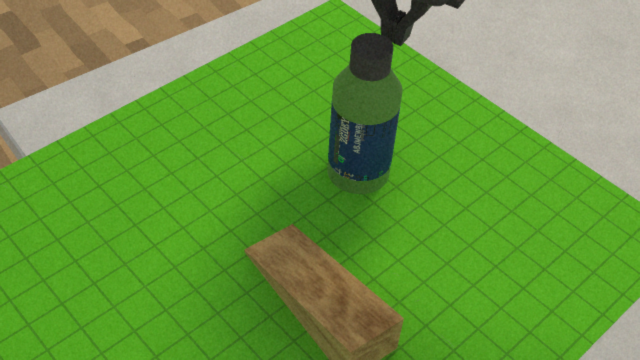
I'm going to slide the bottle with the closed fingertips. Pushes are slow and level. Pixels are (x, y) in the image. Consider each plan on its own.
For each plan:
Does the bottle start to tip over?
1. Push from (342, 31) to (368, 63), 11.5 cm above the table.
Yes.
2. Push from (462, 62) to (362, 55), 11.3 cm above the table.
Yes.
